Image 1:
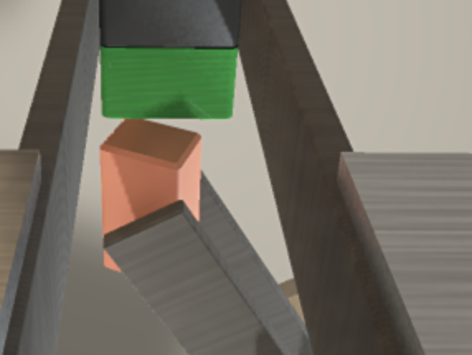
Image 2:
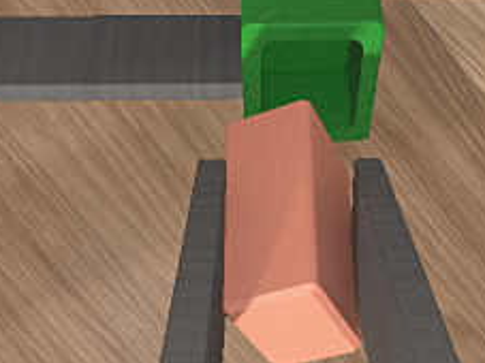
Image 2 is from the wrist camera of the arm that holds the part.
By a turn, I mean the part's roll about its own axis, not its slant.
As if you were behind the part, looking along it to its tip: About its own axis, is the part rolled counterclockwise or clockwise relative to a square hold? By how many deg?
25 degrees counterclockwise
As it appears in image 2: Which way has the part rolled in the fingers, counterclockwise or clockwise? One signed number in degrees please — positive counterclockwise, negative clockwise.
25
